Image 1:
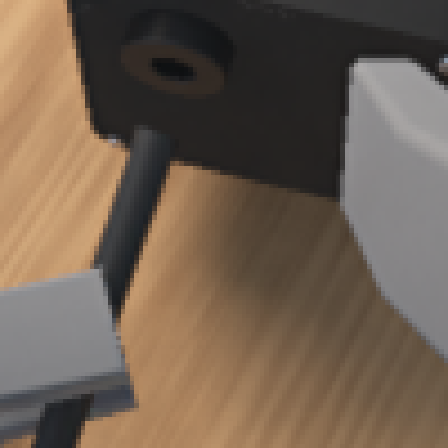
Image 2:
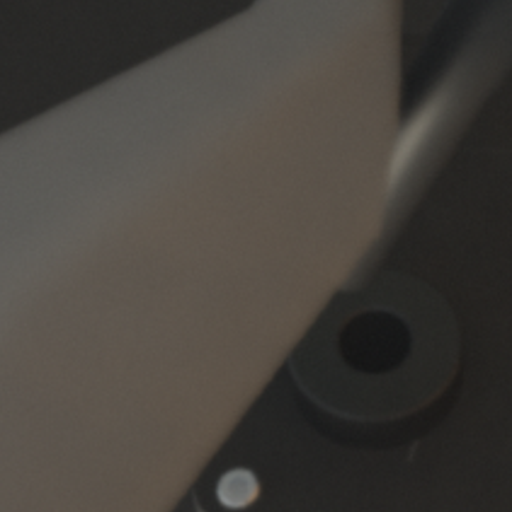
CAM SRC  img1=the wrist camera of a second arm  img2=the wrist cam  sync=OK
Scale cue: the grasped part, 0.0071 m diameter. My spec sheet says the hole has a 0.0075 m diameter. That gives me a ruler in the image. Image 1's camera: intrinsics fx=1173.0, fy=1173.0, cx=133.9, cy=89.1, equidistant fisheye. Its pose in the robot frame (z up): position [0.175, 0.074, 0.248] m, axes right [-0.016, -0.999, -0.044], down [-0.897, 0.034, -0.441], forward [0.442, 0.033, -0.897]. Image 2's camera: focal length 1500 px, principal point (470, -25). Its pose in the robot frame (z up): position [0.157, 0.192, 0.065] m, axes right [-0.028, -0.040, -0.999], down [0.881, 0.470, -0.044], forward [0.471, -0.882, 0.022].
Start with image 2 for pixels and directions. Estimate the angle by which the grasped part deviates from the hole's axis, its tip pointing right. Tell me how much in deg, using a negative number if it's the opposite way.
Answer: -18
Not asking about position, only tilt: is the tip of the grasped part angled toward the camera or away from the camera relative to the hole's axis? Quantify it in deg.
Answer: Away, 8 deg
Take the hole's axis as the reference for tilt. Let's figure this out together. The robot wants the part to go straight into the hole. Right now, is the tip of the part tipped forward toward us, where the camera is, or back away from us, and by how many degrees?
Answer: Back away from us, 8 degrees.
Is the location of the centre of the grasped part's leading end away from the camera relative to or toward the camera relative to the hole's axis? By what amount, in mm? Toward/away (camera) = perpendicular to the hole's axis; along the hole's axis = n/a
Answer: Away, 1 mm
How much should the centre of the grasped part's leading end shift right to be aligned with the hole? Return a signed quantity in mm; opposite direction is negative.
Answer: 2
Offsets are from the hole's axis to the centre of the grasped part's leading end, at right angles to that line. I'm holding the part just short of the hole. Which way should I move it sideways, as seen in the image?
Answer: Right.
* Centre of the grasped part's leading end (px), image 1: (158, 134)
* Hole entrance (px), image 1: (172, 70)
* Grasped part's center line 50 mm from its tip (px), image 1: (59, 431)
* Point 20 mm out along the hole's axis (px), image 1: (140, 179)
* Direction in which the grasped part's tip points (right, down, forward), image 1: [0.31, -0.95, 0.09]
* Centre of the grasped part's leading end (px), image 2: (345, 258)
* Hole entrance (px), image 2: (375, 339)
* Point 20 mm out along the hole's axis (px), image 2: (368, 224)
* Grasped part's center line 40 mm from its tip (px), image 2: (487, 21)
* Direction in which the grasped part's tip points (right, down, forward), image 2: [-0.34, 0.60, 0.72]
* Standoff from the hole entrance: 13 mm
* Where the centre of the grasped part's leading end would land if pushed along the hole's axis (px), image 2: (351, 329)
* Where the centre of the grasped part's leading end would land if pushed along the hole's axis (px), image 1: (178, 64)
